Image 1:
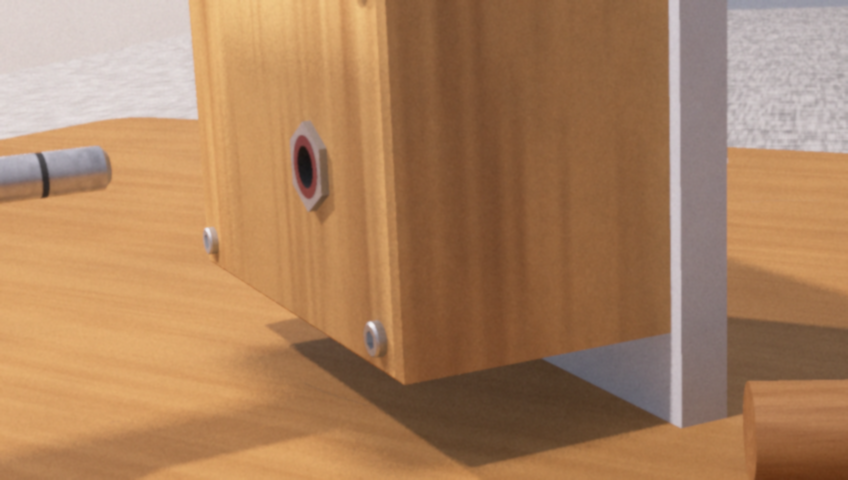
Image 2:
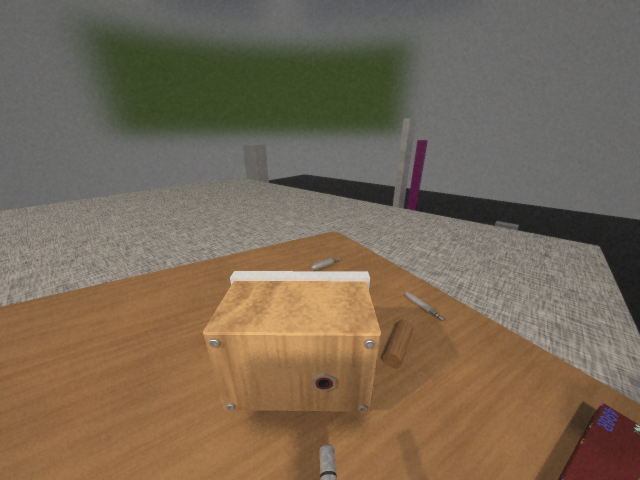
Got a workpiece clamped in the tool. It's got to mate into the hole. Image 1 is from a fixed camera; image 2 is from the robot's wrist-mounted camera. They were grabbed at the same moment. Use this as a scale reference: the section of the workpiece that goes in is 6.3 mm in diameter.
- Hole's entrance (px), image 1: (305, 167)
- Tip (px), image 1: (107, 167)
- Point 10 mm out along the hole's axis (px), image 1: (242, 174)
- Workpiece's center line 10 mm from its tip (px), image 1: (36, 176)
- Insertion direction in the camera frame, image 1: [0.90, -0.14, 0.41]
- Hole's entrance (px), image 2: (324, 383)
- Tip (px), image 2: (327, 446)
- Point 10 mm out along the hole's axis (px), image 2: (324, 402)
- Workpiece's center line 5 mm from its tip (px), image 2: (327, 462)
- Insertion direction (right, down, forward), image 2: [0.01, -0.41, 0.91]
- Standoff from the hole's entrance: 30.1 mm
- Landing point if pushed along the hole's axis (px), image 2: (326, 379)
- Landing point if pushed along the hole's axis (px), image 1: (306, 144)
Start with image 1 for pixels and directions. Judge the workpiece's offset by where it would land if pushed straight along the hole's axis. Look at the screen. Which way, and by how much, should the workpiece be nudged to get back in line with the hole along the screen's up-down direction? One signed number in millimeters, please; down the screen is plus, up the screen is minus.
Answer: +3.4 mm
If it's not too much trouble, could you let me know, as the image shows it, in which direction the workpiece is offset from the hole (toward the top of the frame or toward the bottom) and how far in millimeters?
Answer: Toward the top of the frame, 3.4 mm
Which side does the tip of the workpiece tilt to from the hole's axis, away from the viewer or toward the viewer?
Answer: Away
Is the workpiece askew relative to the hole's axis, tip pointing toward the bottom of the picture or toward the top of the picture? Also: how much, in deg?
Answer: 0°
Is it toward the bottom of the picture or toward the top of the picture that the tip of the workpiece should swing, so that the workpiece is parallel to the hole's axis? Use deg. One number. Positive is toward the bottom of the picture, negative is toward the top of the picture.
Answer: 0
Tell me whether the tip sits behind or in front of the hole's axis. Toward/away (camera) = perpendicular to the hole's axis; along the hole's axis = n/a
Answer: In front
